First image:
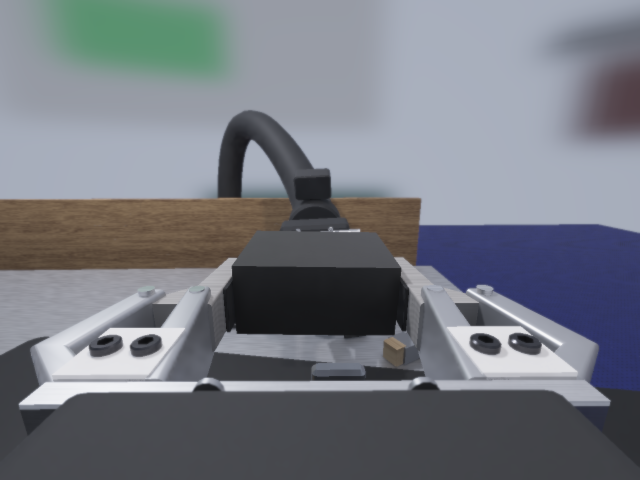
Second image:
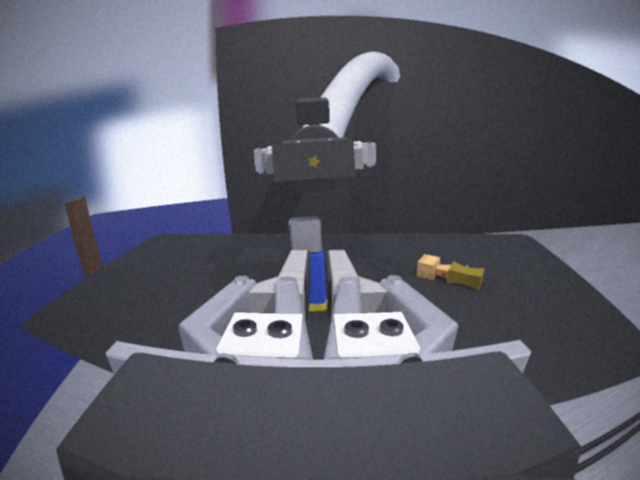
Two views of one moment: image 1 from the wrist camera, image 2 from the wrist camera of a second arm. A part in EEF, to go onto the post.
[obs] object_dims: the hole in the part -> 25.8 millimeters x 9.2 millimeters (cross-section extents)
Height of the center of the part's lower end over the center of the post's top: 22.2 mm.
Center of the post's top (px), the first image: [338, 366]
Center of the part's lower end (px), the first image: [315, 326]
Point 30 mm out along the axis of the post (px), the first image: [339, 308]
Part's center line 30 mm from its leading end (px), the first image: [316, 264]
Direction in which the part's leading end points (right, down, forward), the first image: [-0.02, 0.95, 0.30]
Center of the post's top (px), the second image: [304, 218]
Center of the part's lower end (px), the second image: [316, 189]
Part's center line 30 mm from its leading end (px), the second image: [313, 152]
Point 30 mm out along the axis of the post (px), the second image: [302, 181]
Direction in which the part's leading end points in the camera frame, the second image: [0.07, 0.95, 0.31]
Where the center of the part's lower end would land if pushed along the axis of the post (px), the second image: [317, 216]
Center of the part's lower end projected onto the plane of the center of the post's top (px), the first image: [315, 369]

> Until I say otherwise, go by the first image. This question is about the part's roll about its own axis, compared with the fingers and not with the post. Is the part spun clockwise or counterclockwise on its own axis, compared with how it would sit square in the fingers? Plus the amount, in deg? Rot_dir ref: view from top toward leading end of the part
0°

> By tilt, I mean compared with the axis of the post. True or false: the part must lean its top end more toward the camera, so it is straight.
False

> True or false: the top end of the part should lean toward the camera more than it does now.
False

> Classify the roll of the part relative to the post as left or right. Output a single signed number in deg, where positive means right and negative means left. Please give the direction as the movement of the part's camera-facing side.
0
